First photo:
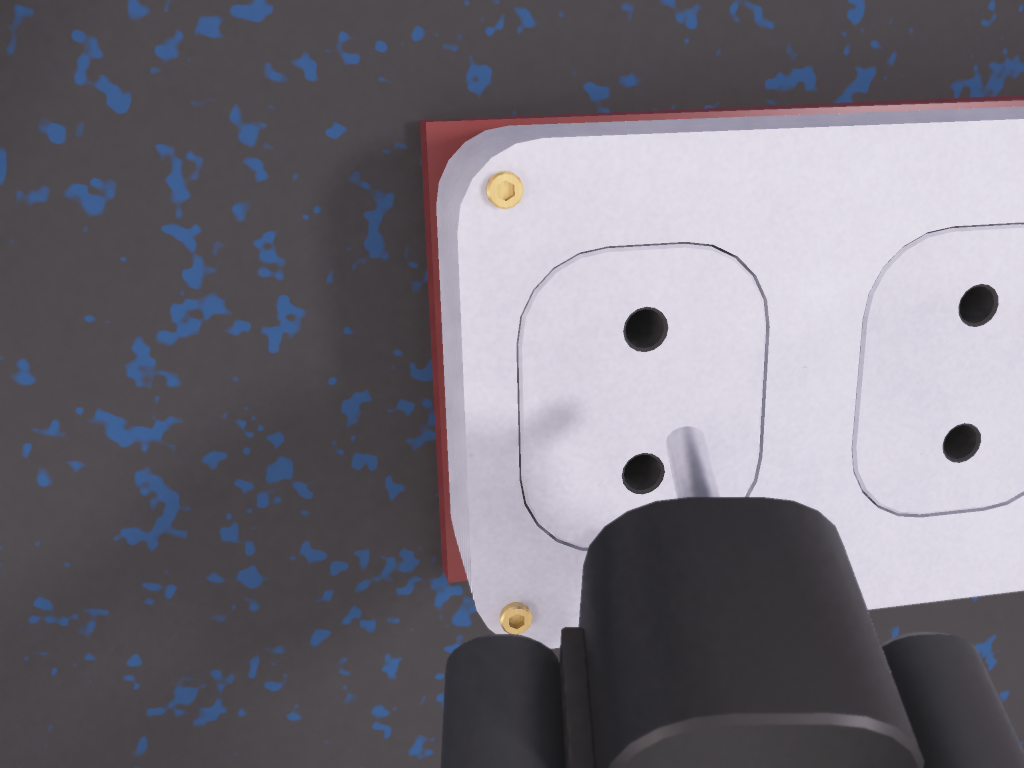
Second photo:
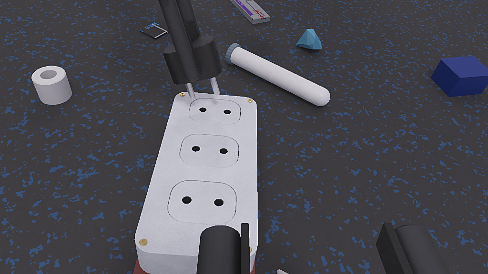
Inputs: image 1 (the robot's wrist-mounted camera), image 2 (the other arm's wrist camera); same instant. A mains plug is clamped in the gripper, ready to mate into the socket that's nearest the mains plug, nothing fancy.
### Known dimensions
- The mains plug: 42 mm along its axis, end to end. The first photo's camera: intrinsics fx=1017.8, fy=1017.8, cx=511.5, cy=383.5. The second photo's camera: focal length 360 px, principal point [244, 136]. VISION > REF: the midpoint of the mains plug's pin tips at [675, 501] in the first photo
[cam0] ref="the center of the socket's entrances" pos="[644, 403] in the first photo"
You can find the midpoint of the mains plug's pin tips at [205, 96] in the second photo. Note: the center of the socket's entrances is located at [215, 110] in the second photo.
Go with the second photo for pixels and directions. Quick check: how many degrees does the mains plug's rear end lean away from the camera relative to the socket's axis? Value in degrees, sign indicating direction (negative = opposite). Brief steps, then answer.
Tip at [205, 96]
10 mm back along its center line: [201, 85]
If it were straight, that would be at [205, 85]
The difference has a component of 1.4 px away from the camera
At about 0.75 px/mm, that's 1.4 / 0.75 = 1.9 mm
Its rear end leans asin(1.9 / 10) = 11° that way, so its tip points towards the camera
=> 11
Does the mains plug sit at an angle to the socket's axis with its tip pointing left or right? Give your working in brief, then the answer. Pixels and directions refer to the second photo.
Tip at [205, 96]
10 mm back along its center line: [201, 85]
If it were straight, that would be at [205, 85]
The difference has a component of 4.3 px left
At about 1.36 px/mm, that's 4.3 / 1.36 = 3.2 mm
Its rear end leans asin(3.2 / 10) = 19° that way, so its tip points right
=> right
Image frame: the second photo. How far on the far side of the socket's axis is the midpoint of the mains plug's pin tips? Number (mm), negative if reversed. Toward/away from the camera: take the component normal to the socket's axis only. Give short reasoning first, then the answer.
The second photo: tip at [205, 96], socket at [215, 110]
The first photo: tip at [675, 501], socket at [644, 403]
Let g be the gap along the axis, d the offset away from the second photo's camera, and s the offset to the right in the second photo
s ≈ -7.8 mm
In the second photo it looks 10.0 mm out along the axis: 0.79 g + 0.61 d + 0.01 s = 10.0
In the first photo it looks 10.7 mm out along the axis: 0.44 g - 0.55 d - 0.72 s = 10.7
Solving: g = 12.3 mm, d = 0.6 mm
=> 0.6
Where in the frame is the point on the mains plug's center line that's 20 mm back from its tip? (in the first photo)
[703, 640]
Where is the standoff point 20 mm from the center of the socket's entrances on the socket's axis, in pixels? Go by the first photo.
[701, 463]
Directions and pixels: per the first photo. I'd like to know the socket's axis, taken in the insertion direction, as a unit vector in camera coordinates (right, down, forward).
[-0.18, -0.30, 0.94]
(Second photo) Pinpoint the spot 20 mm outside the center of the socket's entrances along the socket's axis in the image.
[216, 89]
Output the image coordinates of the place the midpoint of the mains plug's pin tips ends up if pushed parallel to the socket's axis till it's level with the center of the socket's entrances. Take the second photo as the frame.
[205, 109]
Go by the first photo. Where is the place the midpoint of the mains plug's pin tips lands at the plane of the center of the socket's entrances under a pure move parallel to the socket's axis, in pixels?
[643, 461]
